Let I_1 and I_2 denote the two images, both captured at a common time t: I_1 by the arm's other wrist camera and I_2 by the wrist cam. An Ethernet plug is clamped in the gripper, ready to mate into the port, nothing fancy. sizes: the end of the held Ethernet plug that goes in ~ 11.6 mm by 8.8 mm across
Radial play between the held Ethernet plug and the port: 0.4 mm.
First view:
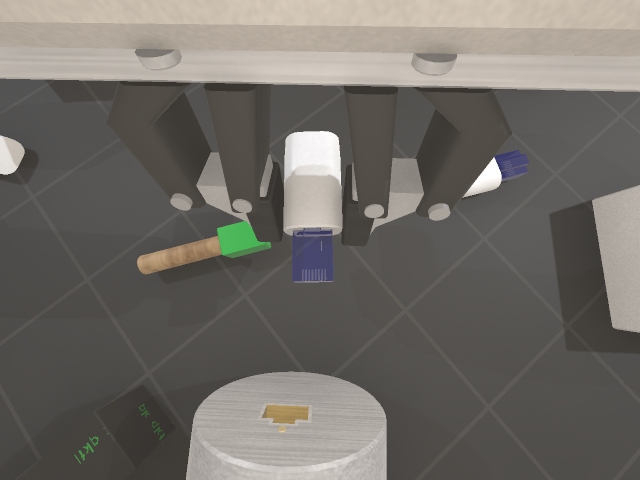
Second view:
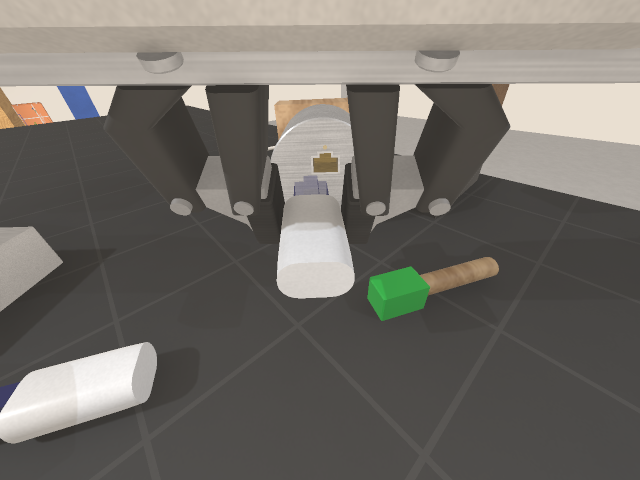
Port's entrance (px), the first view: (286, 412)
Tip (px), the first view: (313, 281)
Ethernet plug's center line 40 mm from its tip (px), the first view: (312, 158)
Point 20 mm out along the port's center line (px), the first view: (291, 337)
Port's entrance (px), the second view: (325, 165)
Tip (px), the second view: (310, 189)
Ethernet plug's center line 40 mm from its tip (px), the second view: (314, 263)
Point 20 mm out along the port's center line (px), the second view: (326, 180)
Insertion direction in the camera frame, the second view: [0.01, -0.59, 0.81]
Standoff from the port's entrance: 36.4 mm
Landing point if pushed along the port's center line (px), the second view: (313, 158)
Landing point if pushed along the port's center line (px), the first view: (306, 420)

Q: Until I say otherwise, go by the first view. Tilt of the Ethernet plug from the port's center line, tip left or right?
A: Right

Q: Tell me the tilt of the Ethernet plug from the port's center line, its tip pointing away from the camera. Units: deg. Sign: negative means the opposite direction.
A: -3

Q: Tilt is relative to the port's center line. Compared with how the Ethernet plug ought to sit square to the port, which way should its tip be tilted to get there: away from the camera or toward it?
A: Away from the camera

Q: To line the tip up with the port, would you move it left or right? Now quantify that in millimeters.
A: Left, 5.6 mm

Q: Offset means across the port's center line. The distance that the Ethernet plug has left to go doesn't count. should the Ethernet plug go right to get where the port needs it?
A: no

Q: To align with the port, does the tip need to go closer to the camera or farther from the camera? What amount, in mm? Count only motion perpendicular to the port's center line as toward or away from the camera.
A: Farther, 4.0 mm

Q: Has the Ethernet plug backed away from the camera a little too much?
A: No

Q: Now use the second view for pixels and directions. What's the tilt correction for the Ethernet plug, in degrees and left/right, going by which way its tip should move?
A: 4° right
